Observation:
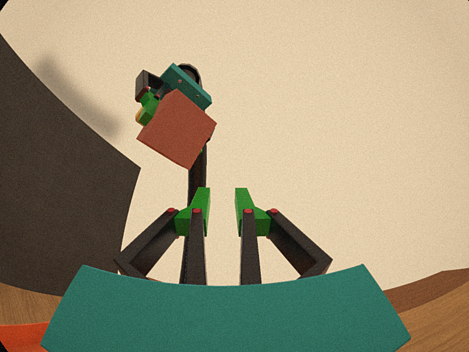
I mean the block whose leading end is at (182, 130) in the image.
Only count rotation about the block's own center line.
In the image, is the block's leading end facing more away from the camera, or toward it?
toward
